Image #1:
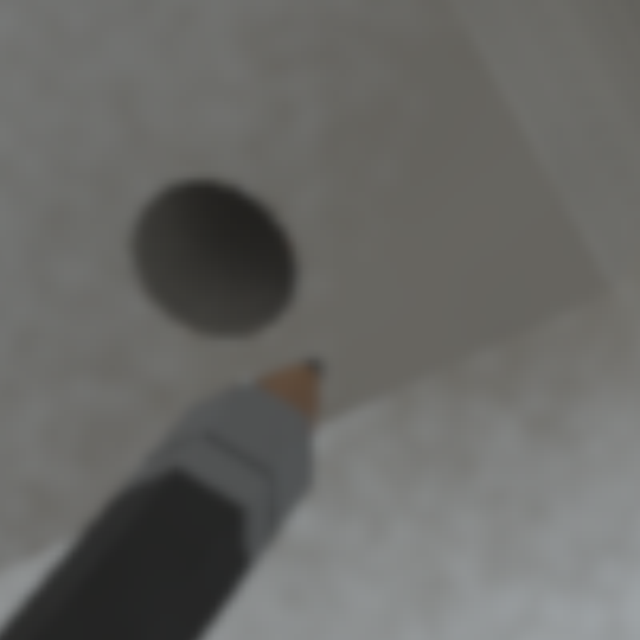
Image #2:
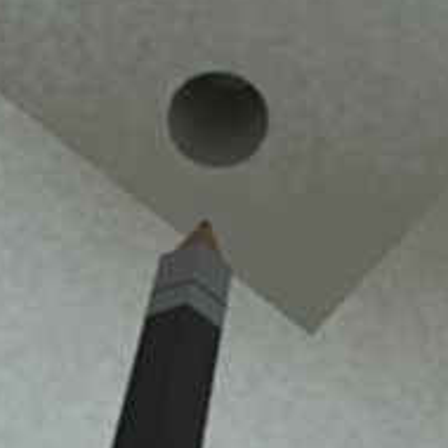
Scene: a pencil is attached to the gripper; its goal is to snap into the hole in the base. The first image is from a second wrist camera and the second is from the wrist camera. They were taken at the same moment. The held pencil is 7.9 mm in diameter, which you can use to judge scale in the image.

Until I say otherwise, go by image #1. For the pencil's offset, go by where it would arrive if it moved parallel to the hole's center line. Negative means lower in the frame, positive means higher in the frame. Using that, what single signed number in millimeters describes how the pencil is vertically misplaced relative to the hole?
-4.6 mm

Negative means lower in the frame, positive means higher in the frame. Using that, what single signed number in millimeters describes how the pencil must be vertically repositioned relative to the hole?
+4.6 mm
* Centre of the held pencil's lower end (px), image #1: (316, 363)
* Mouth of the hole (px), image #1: (213, 262)
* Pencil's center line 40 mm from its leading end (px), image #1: (115, 621)
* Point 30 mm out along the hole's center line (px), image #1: (56, 424)
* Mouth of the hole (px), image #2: (217, 121)
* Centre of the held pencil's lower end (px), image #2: (205, 223)
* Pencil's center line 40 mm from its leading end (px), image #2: (167, 404)
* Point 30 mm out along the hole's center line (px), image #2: (192, 230)
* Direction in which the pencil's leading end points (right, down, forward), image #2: [0.00, -0.26, 0.96]
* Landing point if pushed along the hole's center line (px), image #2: (210, 201)
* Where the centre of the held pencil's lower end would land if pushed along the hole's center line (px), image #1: (341, 332)

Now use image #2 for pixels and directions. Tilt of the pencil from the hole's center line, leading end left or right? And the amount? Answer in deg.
0°
